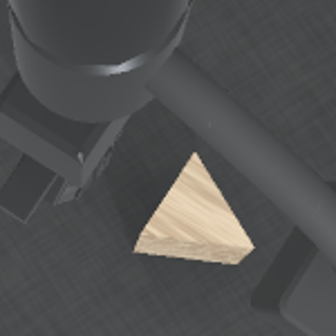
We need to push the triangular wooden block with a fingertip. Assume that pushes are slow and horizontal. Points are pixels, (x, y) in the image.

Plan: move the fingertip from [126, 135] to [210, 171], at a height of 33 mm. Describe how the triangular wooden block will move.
It slides, and turns clockwise by about 40° (seen from above).

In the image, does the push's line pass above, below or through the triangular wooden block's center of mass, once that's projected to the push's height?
Above it

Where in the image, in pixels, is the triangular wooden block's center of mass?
[189, 221]

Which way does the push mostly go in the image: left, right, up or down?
right
